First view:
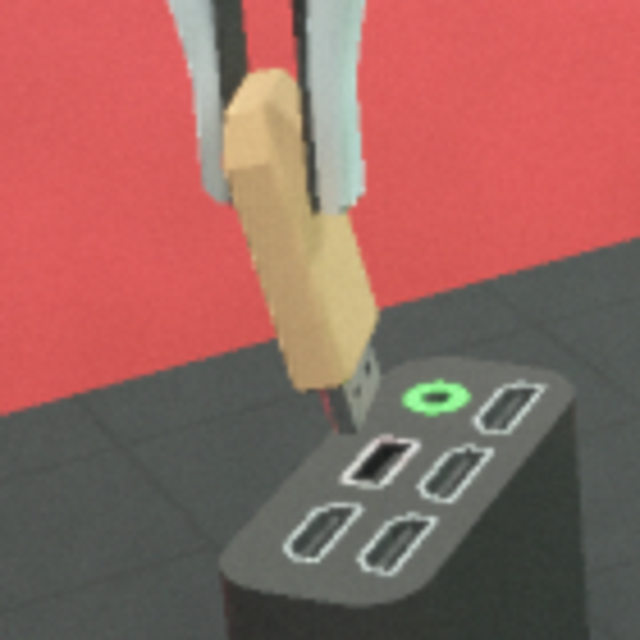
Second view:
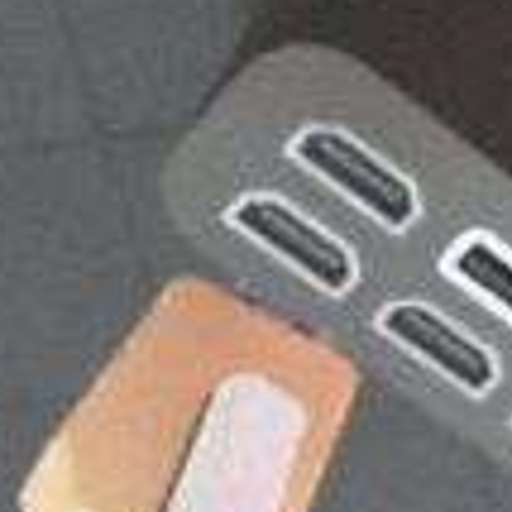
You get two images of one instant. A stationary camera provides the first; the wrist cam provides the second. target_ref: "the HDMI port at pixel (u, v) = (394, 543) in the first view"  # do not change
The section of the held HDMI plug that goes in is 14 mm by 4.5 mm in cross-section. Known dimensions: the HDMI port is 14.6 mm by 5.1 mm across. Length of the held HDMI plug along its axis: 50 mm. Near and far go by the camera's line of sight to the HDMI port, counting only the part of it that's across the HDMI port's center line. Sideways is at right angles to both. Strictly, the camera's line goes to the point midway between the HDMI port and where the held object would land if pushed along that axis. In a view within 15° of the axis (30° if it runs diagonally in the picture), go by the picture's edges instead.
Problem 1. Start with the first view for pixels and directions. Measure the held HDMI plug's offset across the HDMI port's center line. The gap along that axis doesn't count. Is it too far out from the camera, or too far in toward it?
Too far out from the camera, 1.2 mm.

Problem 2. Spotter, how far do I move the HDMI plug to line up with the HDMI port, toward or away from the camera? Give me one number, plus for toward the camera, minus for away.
+1.2 mm

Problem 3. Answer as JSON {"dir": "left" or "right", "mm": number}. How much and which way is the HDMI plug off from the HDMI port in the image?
{"dir": "left", "mm": 3.9}

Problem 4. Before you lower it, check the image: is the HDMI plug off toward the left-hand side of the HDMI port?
Yes

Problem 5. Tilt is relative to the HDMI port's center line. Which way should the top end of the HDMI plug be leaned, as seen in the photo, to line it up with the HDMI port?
Right

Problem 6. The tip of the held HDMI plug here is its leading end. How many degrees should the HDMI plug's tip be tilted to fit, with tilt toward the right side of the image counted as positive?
-11°

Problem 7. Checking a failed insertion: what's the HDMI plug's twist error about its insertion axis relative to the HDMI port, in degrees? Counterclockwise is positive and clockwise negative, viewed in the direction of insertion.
10°

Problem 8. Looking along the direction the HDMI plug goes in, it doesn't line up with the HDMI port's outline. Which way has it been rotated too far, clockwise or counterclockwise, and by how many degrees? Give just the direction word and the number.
counterclockwise 10
